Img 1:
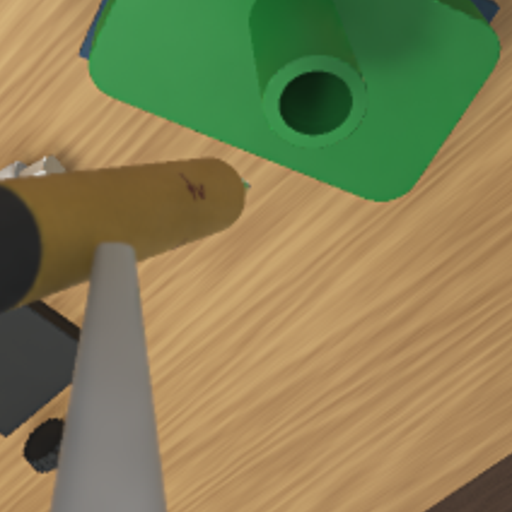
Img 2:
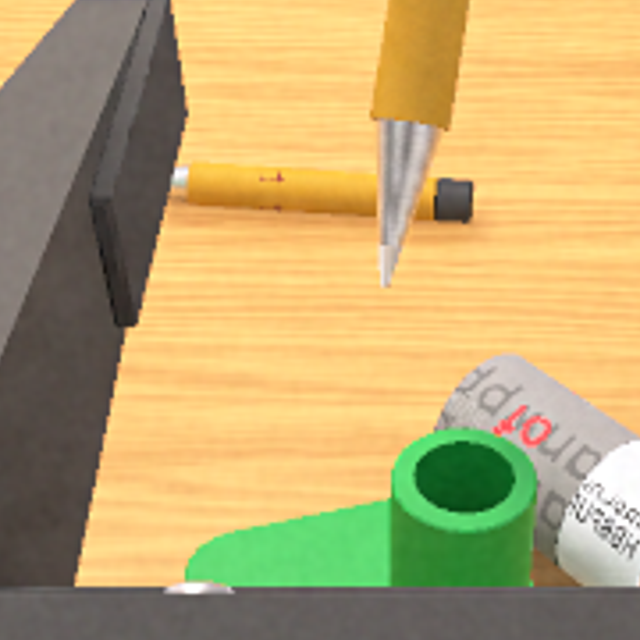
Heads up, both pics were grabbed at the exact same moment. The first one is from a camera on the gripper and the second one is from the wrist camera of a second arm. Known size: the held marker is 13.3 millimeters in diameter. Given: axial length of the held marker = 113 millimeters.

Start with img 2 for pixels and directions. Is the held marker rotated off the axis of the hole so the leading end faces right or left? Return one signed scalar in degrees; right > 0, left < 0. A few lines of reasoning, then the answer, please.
Leading end at [384, 286]
30 mm back along its center line: [413, 103]
If it were straight, that would be at [386, 124]
The difference has a component of 23.8 px right
At about 6.37 px/mm, that's 23.8 / 6.37 = 3.7 mm
Its tail end leans asin(3.7 / 30) = 7° that way, so its leading end points left
Answer: -7
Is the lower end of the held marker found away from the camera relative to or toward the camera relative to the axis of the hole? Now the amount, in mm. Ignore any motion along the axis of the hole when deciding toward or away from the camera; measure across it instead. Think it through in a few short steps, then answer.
Img 2: leading end at [384, 286], hole at [464, 476]
Img 1: leading end at [247, 186], hole at [315, 103]
Let g be the gap along the axis, d the offset away from img 2's camera, and s the offset to the right in img 2
s ≈ -13.9 mm
In img 2 it looks 29.0 mm out along the axis: 0.73 g + 0.68 d + 0.03 s = 29.0
In img 1 it looks 12.7 mm out along the axis: 0.49 g - 0.75 d - 0.44 s = 12.7
Solving: g = 30.1 mm, d = 10.9 mm
Answer: away, 10.9 mm
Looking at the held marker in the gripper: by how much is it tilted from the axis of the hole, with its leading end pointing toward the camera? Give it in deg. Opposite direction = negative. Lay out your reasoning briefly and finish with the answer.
If it were straight, the held marker would be seen about 54° from end-on
It's seen about 88° from end-on
Its tail end leans 88 - 54 = 34° away from the camera, so its leading end points toward the camera
Answer: 34
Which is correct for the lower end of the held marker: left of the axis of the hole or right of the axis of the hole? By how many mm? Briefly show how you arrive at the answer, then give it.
Leading end at [384, 286], hole at [464, 476]
Gap along the axis ≈ 30.1 mm
Pushed straight in, it lands at [382, 429]
Its miss has a component of 82.8 px left
Scale that way ≈ 5.95 px/mm
Offset = 82.8 / 5.95 = 13.9 mm
Answer: left, 13.9 mm
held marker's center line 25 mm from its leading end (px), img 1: [211, 194]
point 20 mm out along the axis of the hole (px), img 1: [327, 148]
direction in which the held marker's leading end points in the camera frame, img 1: [0.34, 0.06, 0.94]
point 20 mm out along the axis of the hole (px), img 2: [468, 381]
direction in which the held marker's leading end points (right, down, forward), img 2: [-0.15, 0.98, -0.09]
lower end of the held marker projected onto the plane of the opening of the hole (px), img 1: [239, 114]
